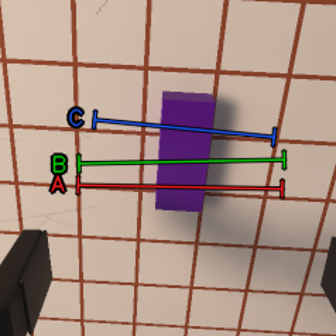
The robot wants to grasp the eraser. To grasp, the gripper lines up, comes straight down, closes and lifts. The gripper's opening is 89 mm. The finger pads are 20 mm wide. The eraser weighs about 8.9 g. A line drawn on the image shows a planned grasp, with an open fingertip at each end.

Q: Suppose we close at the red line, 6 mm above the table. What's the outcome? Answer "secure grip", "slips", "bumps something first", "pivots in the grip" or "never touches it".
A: secure grip
